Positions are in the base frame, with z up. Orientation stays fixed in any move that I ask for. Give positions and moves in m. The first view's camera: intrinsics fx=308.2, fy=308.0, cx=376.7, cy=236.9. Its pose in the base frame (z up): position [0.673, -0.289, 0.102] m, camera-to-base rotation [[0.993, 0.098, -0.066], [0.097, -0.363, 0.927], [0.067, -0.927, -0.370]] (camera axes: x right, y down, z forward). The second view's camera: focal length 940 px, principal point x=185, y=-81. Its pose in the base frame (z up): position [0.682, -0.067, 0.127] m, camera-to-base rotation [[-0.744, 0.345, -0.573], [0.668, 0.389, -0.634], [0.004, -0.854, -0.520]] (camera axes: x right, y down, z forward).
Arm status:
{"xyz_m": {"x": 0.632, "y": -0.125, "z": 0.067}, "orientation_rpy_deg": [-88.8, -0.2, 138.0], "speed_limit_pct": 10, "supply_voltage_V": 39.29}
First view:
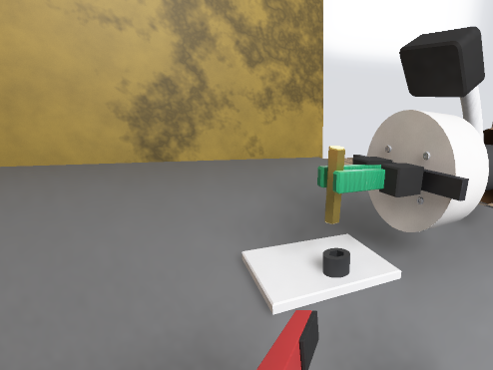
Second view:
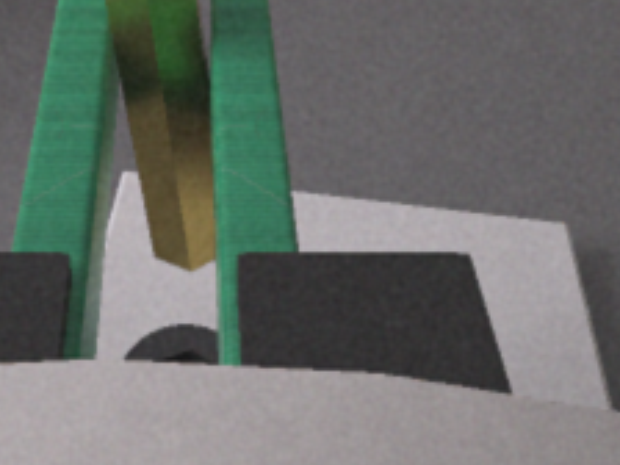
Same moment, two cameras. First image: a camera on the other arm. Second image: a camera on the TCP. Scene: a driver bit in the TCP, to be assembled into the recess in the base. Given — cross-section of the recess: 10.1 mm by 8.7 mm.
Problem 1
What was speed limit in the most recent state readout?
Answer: 10%
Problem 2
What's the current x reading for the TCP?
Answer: 0.632
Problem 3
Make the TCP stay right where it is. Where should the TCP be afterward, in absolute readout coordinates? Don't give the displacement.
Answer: {"x": 0.632, "y": -0.125, "z": 0.067}
